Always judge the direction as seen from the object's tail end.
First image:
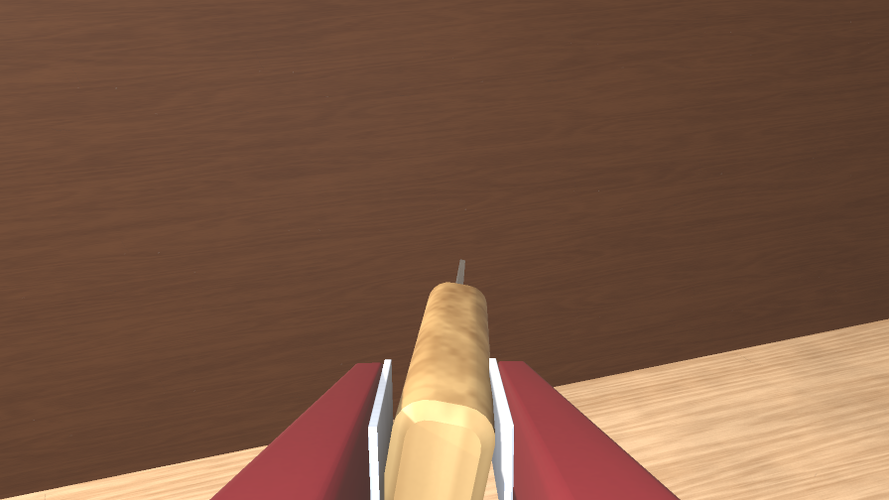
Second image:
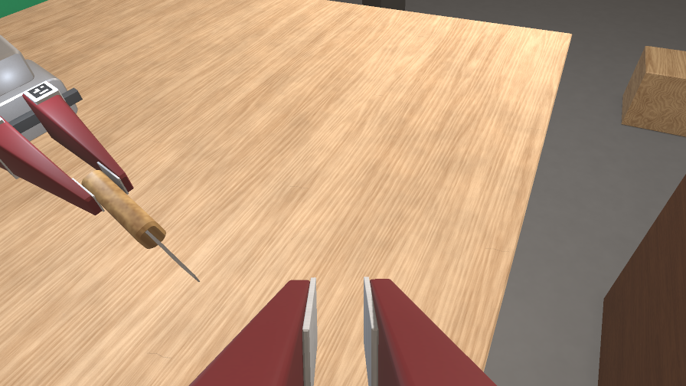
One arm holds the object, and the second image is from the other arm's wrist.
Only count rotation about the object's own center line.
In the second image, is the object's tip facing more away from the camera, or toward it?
toward
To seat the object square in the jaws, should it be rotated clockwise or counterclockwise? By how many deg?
counterclockwise, 10 degrees
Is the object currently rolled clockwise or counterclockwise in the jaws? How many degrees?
clockwise, 10 degrees
